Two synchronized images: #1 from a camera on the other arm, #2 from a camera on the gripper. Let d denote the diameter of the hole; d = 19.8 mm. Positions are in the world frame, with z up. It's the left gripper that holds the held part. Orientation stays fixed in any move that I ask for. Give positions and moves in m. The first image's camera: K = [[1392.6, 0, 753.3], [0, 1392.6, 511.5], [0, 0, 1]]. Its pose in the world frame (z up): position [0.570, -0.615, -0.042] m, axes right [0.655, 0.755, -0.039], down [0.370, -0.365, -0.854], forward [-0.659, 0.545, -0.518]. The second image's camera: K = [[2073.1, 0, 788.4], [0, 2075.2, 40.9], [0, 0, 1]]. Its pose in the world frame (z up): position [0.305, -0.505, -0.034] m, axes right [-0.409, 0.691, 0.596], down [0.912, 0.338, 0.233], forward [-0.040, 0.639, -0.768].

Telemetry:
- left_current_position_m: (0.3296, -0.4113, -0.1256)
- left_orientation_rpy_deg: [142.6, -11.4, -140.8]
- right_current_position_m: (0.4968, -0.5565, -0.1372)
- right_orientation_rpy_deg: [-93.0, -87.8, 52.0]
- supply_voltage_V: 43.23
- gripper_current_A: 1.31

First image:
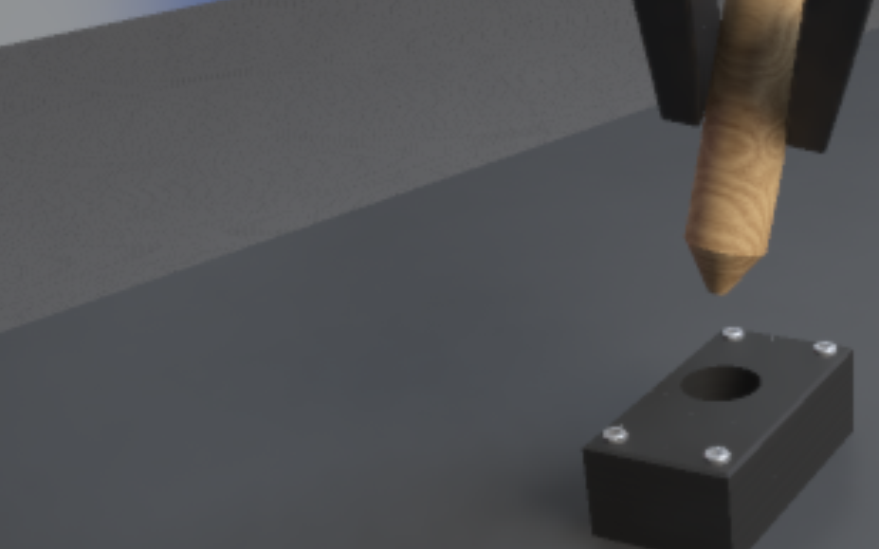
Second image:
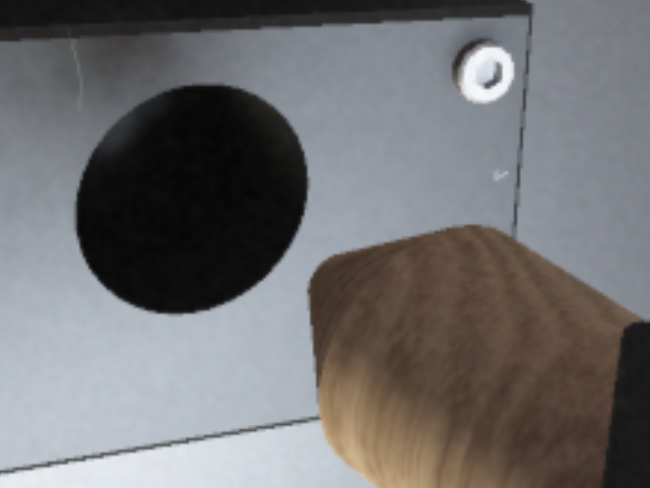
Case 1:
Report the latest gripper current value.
1.31 A
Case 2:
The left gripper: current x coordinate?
0.3296
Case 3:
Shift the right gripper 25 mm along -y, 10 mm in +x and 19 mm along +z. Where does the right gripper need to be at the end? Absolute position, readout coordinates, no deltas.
(0.5068, -0.5815, -0.1182)
